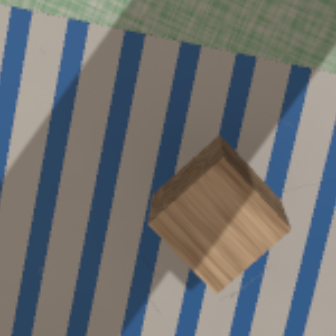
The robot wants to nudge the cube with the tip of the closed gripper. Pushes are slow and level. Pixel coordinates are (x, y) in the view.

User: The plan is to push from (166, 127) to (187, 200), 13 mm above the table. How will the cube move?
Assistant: It slides, and turns counterclockwise by about 20° (seen from above).
